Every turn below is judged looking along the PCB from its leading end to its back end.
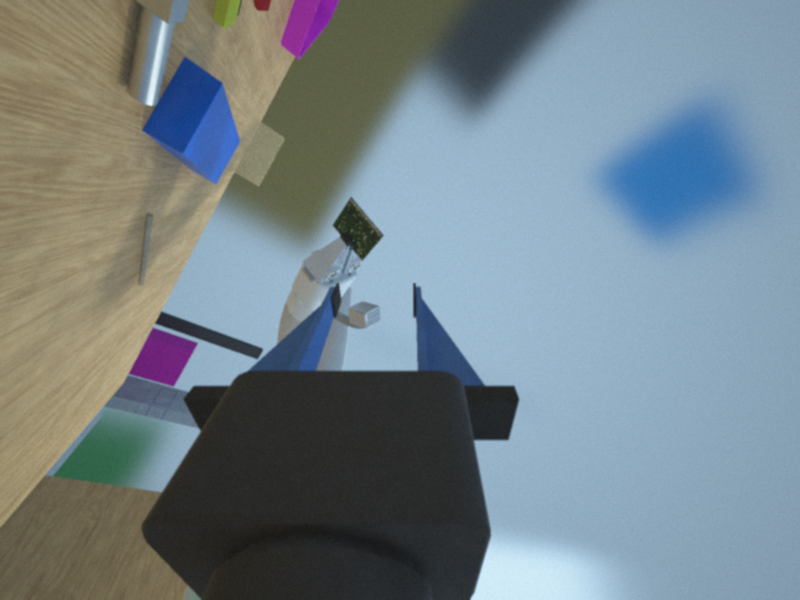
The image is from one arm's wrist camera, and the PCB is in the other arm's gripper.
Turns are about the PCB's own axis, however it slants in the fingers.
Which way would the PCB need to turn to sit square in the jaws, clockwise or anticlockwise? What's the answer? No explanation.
Clockwise
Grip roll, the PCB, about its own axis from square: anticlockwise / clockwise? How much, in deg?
Anticlockwise, 7 deg
